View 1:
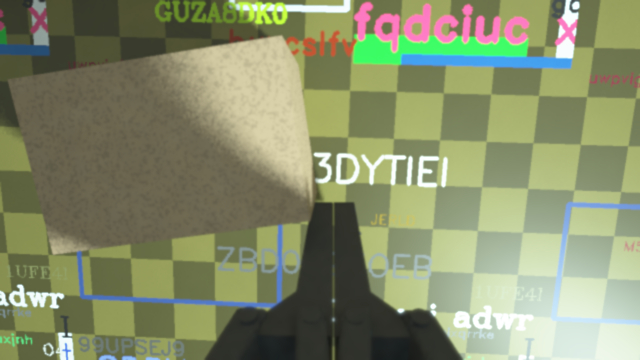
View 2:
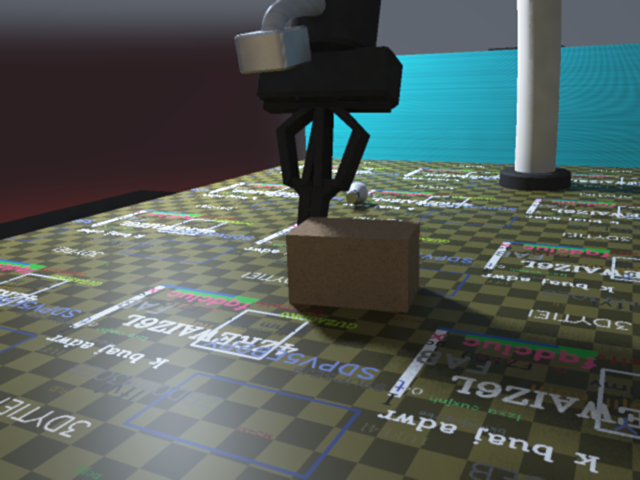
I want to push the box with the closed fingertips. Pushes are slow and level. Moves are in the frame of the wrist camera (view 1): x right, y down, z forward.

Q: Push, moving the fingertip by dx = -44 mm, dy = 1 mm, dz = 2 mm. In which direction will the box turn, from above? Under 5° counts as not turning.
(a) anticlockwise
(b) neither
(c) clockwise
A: b

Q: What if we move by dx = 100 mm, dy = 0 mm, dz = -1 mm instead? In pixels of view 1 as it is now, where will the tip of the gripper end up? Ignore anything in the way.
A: [597, 218]

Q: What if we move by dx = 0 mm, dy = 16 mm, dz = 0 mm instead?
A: [333, 260]
